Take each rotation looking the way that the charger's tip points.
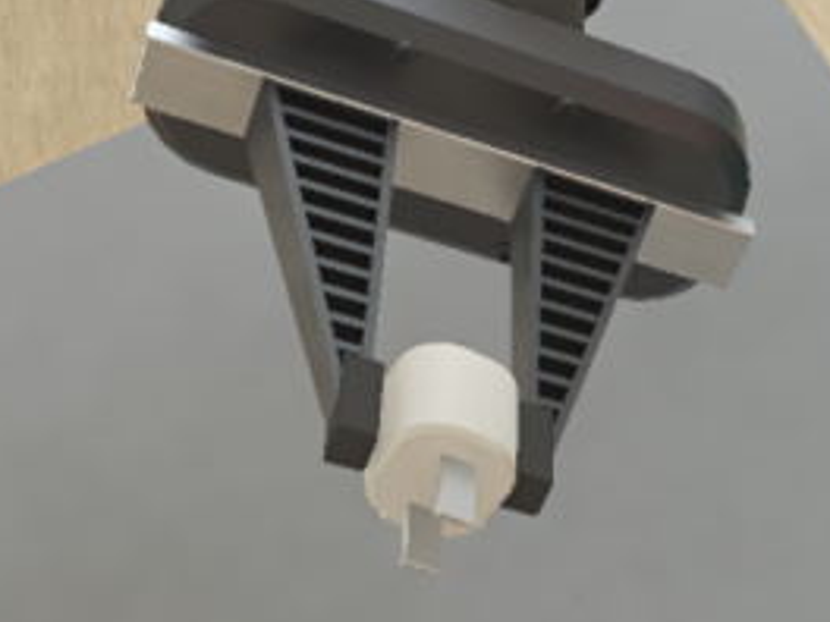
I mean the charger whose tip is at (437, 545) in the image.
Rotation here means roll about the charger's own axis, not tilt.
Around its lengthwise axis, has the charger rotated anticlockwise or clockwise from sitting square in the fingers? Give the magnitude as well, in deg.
9° anticlockwise

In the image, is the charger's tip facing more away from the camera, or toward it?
toward

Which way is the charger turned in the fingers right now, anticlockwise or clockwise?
anticlockwise
